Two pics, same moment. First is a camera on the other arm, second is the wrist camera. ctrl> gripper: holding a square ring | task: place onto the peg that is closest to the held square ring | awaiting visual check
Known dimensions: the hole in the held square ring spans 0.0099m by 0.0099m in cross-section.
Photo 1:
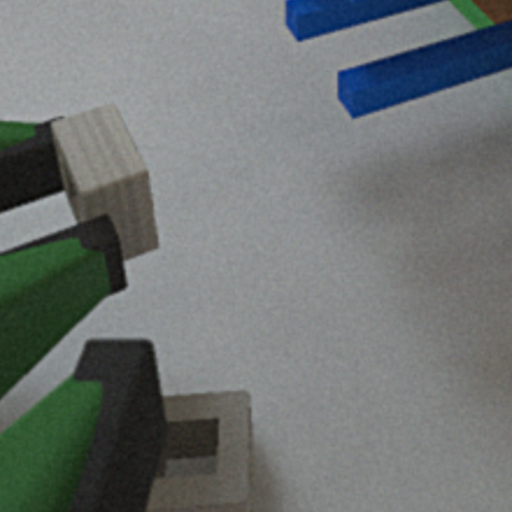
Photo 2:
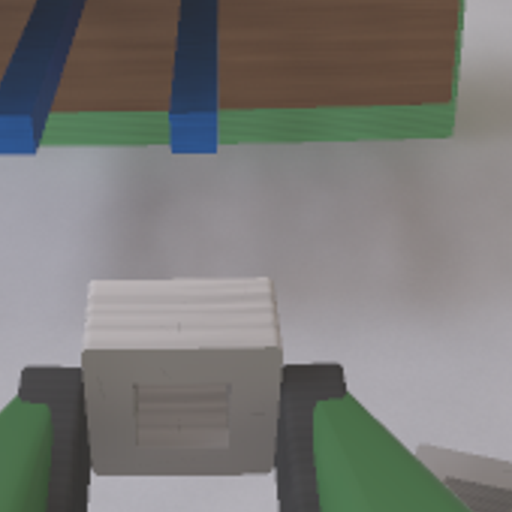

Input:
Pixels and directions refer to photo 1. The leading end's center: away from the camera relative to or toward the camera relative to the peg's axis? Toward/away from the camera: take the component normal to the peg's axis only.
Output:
away
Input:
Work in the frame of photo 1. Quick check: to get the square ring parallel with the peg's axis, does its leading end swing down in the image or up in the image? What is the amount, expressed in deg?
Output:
down, 2°
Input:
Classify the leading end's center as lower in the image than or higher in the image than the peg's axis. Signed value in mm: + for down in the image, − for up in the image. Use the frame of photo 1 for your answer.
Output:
2.4
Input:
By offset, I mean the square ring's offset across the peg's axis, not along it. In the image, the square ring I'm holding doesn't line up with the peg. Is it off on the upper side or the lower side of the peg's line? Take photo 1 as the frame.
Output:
lower
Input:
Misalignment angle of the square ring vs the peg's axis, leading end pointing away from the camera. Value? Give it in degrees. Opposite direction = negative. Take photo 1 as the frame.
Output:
2
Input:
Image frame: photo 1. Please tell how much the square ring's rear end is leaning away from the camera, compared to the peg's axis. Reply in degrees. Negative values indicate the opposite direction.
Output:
-2
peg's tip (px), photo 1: (345, 95)
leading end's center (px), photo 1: (136, 174)
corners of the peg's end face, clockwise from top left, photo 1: (337, 71), (353, 92), (352, 119), (338, 98)
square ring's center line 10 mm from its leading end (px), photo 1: (80, 194)
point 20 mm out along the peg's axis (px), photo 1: (247, 125)
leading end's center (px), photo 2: (182, 344)
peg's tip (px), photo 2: (193, 134)
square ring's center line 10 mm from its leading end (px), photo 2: (182, 408)
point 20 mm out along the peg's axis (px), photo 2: (189, 212)
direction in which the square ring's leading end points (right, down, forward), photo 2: [0.02, -0.41, 0.91]
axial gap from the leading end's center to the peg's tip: 41.2 mm
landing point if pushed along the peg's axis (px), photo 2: (193, 154)
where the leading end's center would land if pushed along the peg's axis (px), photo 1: (344, 108)
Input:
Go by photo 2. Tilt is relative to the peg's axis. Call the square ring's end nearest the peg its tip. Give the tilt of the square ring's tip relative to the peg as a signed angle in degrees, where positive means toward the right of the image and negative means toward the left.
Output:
-3°
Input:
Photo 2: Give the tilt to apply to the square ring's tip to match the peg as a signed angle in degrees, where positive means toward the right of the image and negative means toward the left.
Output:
+3°
